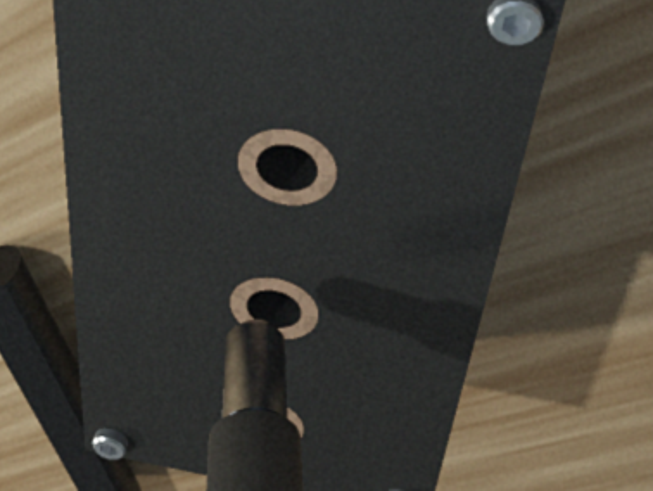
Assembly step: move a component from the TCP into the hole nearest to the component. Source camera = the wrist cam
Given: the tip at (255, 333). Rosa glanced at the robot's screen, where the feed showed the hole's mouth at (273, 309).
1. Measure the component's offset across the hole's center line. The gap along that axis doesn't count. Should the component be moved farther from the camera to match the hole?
Yes

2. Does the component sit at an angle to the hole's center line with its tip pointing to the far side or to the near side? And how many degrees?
Far side, 1°

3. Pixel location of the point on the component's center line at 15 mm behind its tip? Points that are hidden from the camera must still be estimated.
(254, 447)

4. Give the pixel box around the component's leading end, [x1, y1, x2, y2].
[234, 319, 275, 346]

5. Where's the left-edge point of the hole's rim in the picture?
(246, 303)

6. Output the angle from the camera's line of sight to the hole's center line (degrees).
55°

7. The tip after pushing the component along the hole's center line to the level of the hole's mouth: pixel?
(265, 271)

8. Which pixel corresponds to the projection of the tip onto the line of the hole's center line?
(264, 371)
